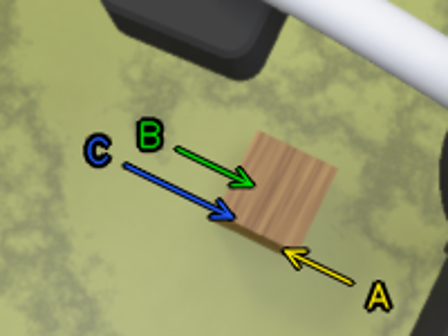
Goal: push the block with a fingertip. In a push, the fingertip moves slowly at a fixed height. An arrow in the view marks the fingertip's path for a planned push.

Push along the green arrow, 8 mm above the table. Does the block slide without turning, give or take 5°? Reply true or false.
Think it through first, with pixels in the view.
The push goes from (177, 149) to (251, 184).
In the view, it goes mostly right.
The center of mass is at (274, 195).
The push's line passes through the center of mass.
Pushing right, through the center of mass, slides it with almost no turn.
Answer: true
